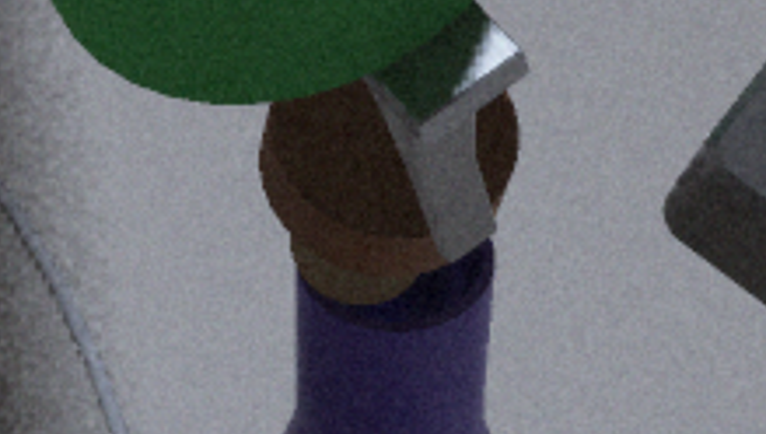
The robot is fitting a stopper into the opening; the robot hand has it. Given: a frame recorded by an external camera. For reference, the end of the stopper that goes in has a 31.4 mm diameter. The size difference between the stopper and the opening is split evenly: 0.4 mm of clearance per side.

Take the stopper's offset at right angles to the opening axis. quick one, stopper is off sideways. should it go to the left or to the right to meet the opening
to the right
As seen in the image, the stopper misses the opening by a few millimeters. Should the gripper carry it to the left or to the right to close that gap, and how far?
To the right, 7.2 mm
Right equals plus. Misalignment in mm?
-7.2 mm
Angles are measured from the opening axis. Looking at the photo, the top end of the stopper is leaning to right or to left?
right
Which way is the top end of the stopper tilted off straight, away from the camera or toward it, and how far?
Toward the camera, 13 degrees
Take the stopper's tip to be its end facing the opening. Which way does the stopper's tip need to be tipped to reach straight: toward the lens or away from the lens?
Toward the lens, by 13°.
